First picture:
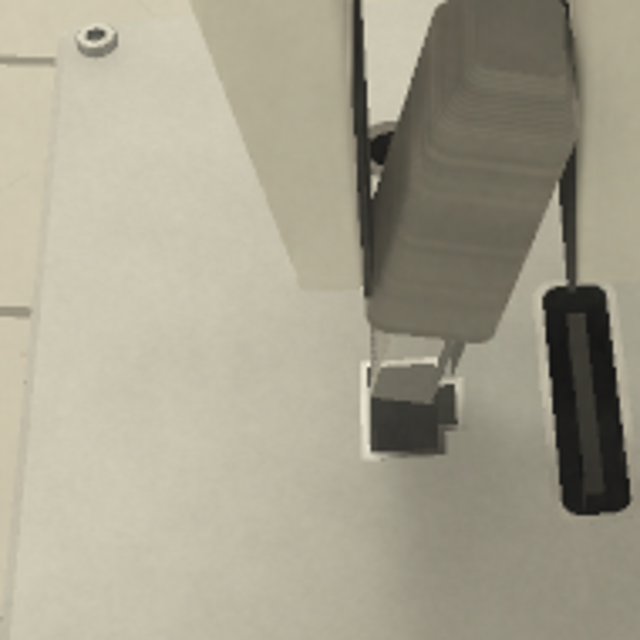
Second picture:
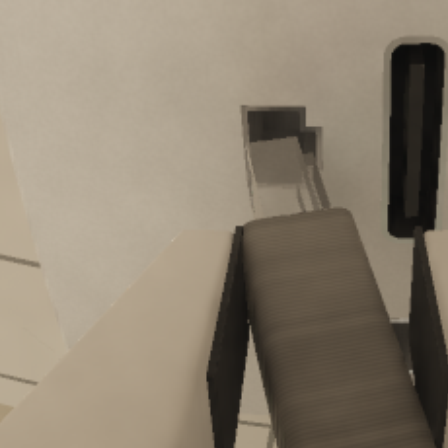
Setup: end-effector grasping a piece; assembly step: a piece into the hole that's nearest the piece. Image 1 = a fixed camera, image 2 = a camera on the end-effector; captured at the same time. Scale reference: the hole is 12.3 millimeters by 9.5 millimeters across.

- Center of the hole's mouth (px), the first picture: (402, 407)
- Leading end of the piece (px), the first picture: (400, 355)
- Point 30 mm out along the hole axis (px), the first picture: (381, 210)
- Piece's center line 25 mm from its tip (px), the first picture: (450, 220)
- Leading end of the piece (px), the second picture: (272, 170)
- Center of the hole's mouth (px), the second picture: (275, 148)
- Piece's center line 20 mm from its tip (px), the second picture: (304, 286)
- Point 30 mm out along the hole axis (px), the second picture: (251, 293)
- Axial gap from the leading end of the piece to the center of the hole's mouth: 7 mm
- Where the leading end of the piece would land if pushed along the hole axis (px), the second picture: (277, 142)
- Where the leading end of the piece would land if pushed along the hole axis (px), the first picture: (405, 400)

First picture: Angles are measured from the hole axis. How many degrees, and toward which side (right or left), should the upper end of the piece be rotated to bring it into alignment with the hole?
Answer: 15° to the left

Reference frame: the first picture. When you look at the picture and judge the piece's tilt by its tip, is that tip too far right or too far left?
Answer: The tip is too far left.

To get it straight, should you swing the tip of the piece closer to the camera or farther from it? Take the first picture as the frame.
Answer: closer

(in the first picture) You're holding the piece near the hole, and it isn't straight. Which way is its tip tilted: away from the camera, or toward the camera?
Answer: away

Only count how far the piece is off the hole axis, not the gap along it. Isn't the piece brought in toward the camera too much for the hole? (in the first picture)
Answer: No

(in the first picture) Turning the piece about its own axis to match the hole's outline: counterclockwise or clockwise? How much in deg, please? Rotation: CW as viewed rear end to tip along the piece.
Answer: 1 deg counterclockwise

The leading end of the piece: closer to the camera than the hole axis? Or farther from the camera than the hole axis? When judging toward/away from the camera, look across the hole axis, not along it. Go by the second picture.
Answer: Closer
